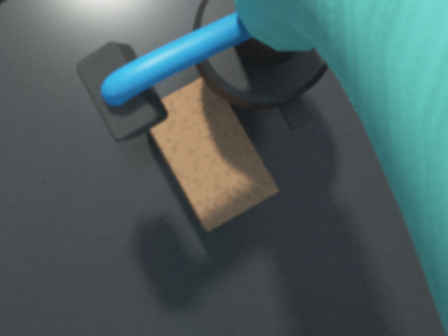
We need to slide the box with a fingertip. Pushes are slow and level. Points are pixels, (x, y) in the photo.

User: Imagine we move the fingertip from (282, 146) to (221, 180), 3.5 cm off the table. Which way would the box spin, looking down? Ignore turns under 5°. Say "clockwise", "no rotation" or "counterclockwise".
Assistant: clockwise

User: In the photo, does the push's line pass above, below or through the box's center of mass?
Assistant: Below it

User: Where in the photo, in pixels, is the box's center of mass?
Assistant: (206, 152)

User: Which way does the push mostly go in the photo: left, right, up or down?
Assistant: left
